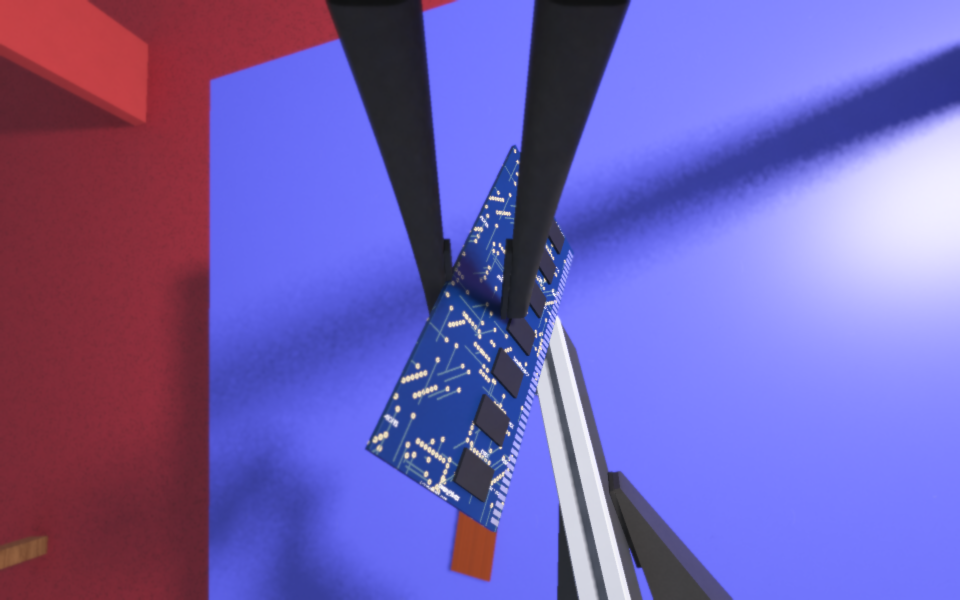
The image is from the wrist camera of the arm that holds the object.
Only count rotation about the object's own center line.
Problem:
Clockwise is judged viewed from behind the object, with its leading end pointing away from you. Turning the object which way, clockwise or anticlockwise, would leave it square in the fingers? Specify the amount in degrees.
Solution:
22° anticlockwise
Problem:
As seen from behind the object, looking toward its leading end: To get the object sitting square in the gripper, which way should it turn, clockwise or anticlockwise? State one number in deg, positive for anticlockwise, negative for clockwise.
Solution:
+22
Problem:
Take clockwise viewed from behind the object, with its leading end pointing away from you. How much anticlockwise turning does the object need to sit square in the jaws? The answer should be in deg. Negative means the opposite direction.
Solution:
+22
